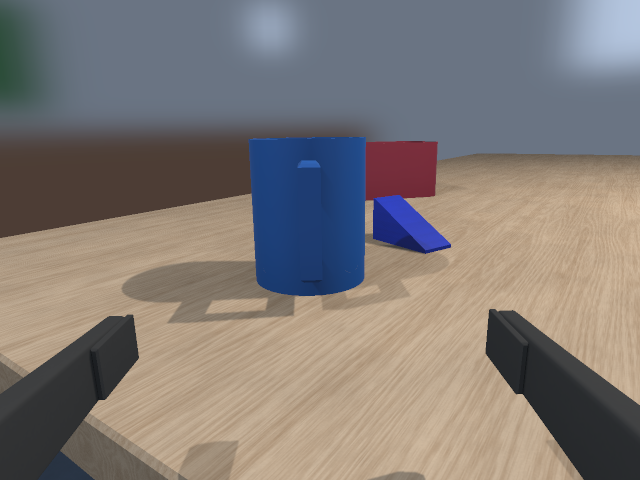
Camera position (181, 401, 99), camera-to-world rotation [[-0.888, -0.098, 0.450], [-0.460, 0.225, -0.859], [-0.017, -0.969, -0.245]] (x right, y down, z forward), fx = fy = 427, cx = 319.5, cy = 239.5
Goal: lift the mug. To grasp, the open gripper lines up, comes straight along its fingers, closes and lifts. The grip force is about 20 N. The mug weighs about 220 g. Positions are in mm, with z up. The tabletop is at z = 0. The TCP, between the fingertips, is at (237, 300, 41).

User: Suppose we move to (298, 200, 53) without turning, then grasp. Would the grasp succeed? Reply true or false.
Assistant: true

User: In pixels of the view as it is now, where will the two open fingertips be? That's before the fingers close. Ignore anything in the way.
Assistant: (207, 218) and (393, 215)
